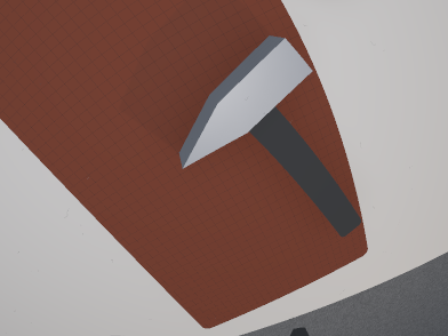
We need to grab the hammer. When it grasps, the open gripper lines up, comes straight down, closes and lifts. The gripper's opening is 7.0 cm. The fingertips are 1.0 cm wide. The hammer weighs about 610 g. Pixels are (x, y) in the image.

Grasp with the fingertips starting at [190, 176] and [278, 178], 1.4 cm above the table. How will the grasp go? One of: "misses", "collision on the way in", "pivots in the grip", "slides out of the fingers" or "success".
misses
